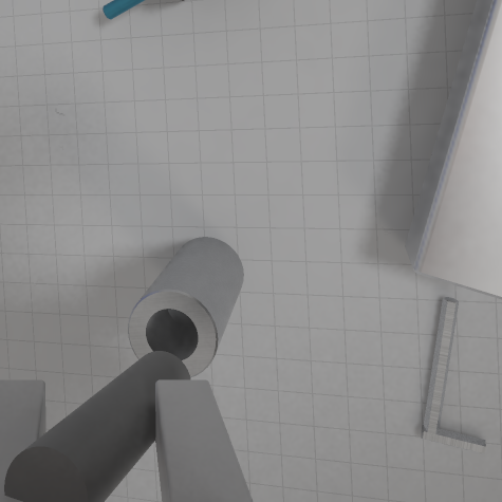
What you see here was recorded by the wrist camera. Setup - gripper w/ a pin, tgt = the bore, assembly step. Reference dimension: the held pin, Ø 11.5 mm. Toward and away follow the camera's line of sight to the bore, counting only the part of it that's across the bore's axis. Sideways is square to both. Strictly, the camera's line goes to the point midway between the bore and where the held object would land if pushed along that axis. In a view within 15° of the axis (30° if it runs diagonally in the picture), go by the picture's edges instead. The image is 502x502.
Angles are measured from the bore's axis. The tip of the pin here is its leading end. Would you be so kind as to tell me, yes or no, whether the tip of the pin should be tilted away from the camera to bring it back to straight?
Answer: No

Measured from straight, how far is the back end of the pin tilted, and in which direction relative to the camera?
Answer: 6.1°, toward the camera

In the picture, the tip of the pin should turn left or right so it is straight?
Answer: left

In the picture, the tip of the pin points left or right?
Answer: right

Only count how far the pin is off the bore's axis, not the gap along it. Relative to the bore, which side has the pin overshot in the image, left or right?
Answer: Right

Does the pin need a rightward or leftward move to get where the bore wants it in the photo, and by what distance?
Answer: Leftward, 2.8 mm

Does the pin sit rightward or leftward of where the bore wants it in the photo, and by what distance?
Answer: Rightward, 2.8 mm
